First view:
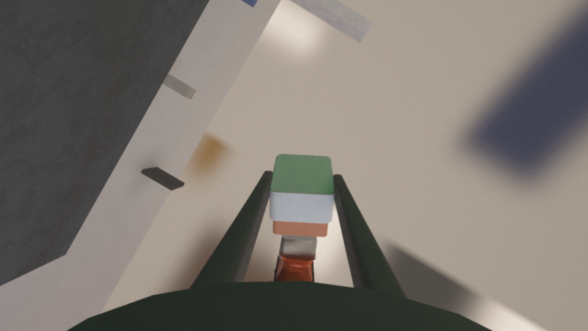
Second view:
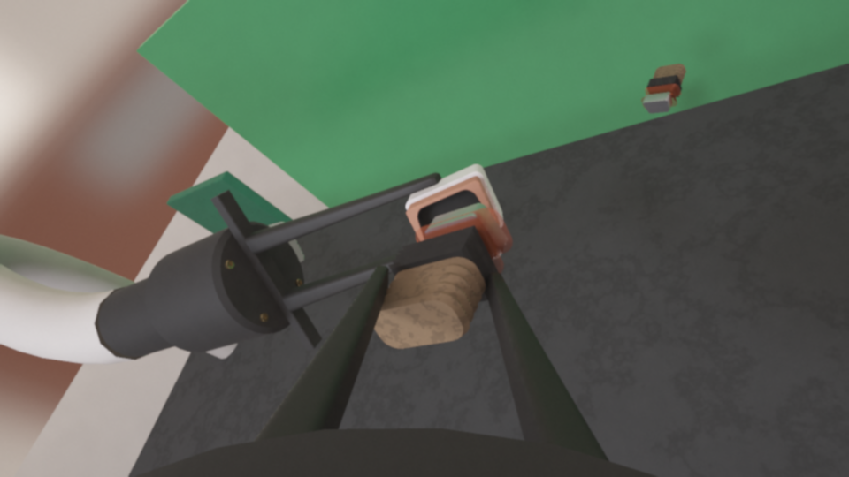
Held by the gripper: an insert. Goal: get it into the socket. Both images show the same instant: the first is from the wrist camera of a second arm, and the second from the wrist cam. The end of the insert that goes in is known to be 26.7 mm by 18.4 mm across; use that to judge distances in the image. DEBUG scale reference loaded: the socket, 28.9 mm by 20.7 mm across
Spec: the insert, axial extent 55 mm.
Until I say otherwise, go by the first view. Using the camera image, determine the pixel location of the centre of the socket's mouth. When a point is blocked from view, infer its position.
(300, 214)
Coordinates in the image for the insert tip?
(299, 231)
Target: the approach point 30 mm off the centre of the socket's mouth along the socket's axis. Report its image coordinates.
(298, 260)
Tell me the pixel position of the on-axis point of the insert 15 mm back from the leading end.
(296, 257)
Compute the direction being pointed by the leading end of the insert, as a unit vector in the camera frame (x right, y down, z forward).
[0.12, -0.98, -0.18]
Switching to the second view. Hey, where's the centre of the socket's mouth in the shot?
(453, 222)
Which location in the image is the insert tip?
(467, 229)
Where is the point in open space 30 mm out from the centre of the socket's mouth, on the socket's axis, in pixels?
(448, 250)
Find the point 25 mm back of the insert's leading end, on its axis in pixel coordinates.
(447, 266)
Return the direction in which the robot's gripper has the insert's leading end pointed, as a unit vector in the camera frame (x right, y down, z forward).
[0.34, -0.52, 0.78]
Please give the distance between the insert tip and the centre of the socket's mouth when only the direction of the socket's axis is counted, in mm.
16.1
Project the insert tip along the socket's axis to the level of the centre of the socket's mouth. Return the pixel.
(469, 215)
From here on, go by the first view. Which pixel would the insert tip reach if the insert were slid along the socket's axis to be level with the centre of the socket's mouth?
(301, 206)
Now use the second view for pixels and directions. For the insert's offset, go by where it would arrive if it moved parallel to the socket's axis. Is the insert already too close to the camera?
Yes
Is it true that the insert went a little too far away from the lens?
No
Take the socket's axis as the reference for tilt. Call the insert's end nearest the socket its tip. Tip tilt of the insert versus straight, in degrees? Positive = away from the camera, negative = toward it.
-12.7°
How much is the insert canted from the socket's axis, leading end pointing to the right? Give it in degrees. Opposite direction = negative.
12.8
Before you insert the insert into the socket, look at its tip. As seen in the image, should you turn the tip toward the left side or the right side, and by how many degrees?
The left side, 12.8 degrees
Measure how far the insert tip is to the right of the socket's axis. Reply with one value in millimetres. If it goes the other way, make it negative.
6.1
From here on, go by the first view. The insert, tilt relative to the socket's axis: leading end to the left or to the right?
Right
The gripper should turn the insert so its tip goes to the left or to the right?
So the tip goes to the left.
